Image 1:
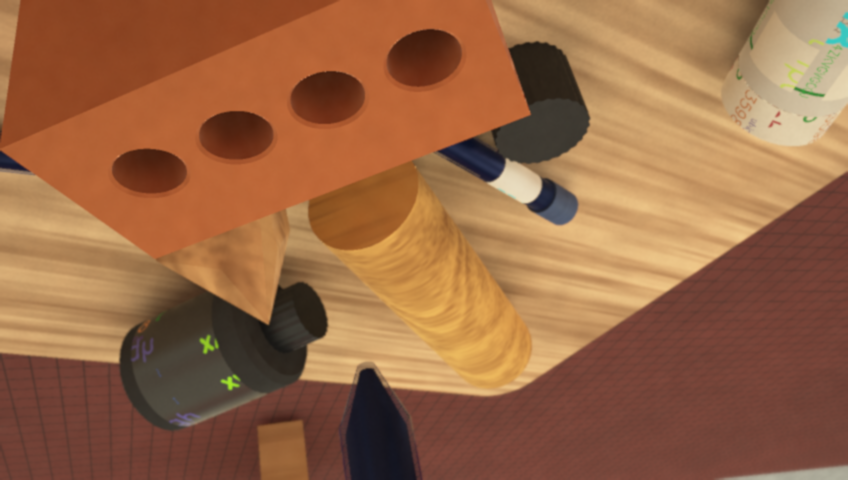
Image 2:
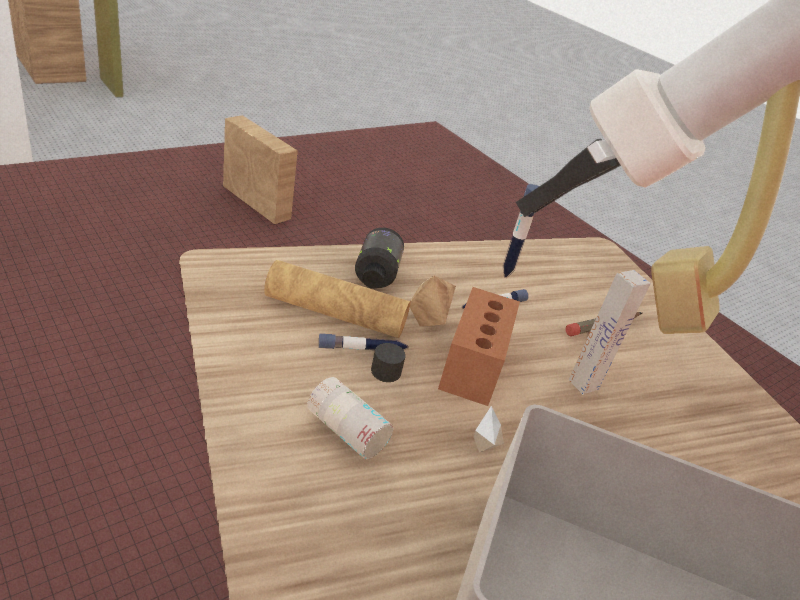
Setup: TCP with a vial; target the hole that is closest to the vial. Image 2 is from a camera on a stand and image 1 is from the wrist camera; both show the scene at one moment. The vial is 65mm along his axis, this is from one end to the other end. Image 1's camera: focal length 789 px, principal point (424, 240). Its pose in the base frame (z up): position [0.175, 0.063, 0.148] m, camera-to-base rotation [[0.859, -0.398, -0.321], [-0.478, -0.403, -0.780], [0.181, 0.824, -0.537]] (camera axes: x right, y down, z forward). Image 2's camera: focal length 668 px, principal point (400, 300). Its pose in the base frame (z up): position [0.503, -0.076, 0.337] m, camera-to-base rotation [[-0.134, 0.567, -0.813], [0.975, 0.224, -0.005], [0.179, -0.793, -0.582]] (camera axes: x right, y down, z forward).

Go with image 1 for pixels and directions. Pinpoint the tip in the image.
(366, 365)
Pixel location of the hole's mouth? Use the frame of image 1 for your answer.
(328, 101)
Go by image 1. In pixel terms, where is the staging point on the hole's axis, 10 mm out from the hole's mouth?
(336, 151)
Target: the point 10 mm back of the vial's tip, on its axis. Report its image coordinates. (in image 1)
(378, 444)
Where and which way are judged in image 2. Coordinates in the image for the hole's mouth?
(488, 329)
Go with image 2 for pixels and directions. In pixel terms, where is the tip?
(505, 277)
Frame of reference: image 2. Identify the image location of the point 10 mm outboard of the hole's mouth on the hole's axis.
(492, 318)
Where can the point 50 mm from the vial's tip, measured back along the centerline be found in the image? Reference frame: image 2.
(527, 210)
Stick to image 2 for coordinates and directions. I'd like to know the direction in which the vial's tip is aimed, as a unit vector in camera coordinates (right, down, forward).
[-0.18, 0.79, 0.58]
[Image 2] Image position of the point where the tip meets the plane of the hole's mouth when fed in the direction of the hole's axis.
(488, 328)
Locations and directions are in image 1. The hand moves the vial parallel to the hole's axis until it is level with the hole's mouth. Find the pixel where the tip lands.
(325, 103)
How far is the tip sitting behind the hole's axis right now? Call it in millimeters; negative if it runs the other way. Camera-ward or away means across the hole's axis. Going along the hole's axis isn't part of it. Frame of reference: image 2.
0.6
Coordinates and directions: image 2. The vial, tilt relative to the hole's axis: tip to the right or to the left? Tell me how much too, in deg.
0 deg
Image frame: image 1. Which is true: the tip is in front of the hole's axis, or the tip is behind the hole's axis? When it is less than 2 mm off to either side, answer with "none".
none
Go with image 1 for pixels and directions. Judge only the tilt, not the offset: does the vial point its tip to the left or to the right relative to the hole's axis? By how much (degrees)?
0 deg
